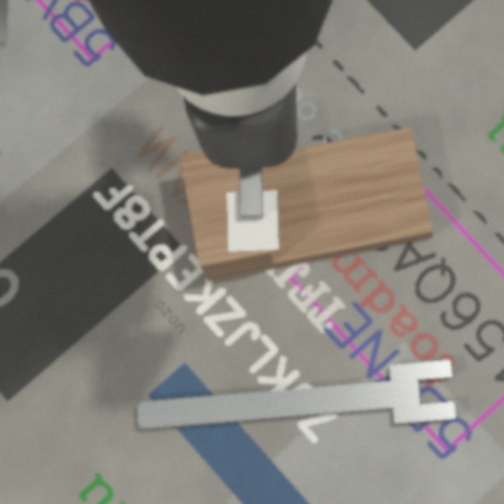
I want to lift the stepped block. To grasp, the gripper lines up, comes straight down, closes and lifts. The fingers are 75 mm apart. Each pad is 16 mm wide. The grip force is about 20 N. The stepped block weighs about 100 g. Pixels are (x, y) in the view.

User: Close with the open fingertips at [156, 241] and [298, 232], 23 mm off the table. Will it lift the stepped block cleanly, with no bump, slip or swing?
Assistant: Yes
